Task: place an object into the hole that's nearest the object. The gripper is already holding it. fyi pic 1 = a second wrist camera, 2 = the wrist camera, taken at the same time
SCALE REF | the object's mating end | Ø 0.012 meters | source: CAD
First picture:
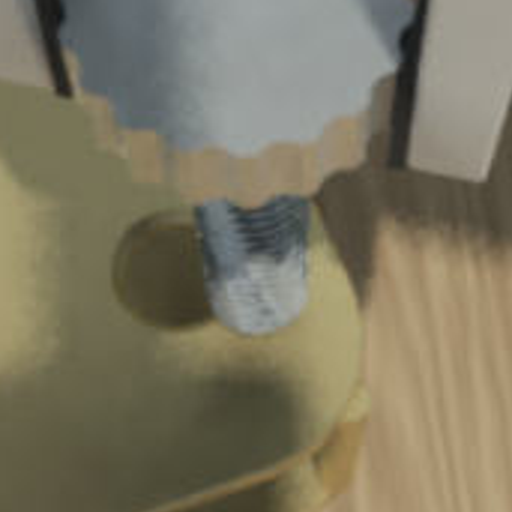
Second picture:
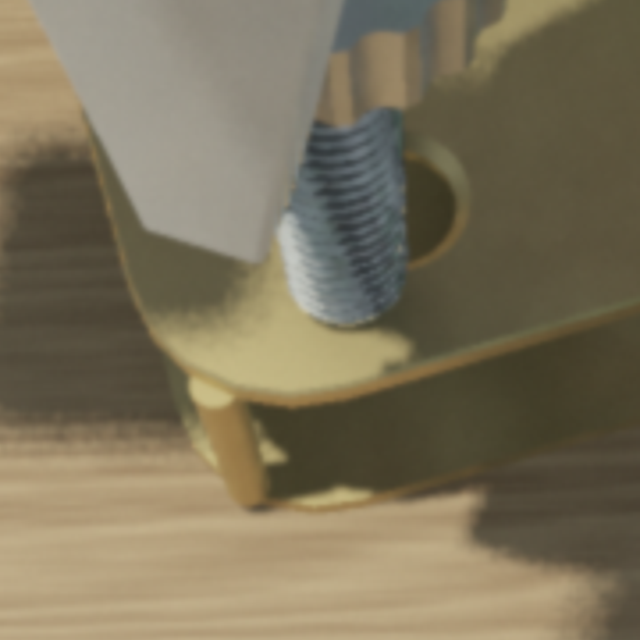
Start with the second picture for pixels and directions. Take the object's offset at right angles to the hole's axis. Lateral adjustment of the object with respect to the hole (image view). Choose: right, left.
Right
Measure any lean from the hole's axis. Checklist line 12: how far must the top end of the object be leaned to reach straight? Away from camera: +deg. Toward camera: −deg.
-2°
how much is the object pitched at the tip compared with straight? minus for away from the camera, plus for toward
+2°
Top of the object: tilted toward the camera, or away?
Away
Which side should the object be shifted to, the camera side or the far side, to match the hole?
The far side, 9 mm.
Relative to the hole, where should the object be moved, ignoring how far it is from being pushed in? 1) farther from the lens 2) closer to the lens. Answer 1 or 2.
1
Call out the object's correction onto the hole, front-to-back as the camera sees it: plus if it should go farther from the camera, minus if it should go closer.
+9 mm
